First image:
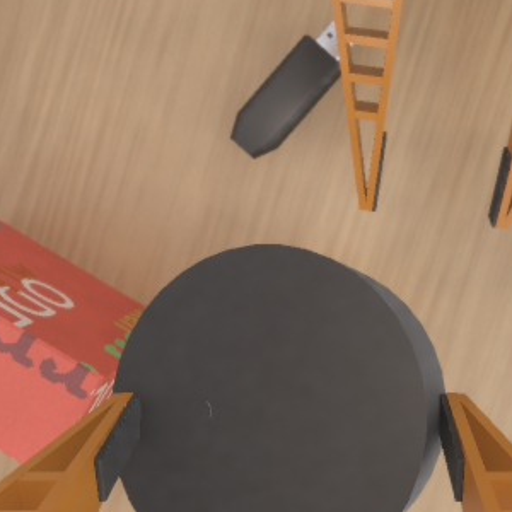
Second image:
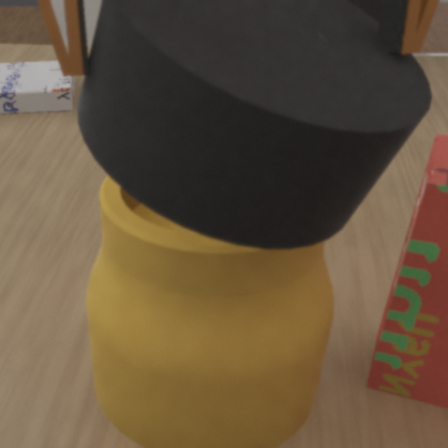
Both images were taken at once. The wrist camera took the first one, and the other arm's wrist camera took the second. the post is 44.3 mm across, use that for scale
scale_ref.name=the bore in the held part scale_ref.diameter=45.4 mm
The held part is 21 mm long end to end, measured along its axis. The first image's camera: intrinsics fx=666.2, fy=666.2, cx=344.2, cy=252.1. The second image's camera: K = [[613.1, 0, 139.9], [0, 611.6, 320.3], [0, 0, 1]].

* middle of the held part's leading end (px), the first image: (305, 402)
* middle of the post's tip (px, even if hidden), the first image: (301, 428)
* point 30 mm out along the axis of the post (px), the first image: (287, 498)
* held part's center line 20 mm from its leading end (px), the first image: (259, 411)
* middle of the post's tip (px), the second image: (214, 186)
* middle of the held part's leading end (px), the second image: (220, 145)
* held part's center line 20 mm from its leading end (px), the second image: (272, 30)
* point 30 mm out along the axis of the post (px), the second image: (223, 16)
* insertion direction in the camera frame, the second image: [0.02, 0.77, 0.63]
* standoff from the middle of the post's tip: 12.3 mm
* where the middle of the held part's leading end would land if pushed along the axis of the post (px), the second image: (216, 210)
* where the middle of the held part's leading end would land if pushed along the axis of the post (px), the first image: (309, 382)

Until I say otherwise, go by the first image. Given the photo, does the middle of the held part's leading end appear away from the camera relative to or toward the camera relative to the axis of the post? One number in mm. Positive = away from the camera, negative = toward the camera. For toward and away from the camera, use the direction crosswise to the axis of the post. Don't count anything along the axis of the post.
-9.2

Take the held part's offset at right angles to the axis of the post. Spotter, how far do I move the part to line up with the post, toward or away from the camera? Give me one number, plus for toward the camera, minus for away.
-9.2 mm

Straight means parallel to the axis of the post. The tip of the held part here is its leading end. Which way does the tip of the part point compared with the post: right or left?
Right

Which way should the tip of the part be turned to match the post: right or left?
Left

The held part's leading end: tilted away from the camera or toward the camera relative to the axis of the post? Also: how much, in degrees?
away, 10°

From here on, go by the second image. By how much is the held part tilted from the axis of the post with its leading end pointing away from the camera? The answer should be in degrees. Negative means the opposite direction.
9

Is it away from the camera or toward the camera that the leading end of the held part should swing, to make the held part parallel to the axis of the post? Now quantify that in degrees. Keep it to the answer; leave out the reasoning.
toward, 9°
